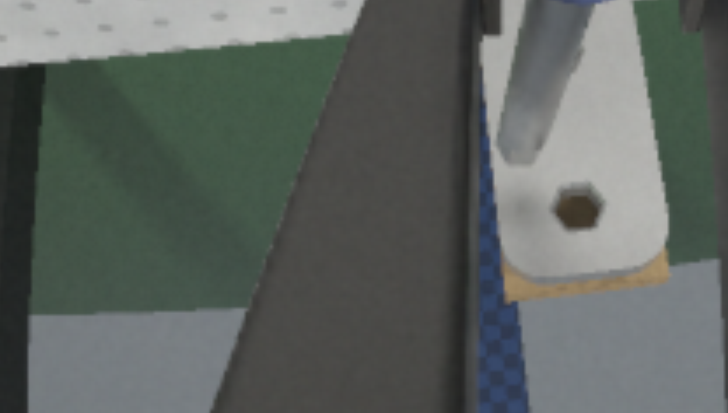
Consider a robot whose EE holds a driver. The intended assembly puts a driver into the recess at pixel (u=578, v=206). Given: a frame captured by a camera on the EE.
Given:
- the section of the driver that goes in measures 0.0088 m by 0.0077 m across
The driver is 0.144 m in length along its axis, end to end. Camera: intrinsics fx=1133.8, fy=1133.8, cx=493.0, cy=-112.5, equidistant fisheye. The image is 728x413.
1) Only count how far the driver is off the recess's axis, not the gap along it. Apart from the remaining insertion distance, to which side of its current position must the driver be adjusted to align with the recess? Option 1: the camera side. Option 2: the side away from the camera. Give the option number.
1
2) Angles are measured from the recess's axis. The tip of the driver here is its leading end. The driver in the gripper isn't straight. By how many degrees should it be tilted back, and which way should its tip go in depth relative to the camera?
2.9°, tip toward the camera
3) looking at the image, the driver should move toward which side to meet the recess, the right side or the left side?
the right side
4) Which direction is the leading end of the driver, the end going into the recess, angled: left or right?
left
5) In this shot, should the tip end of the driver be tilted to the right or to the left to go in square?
It should be tilted to the right.
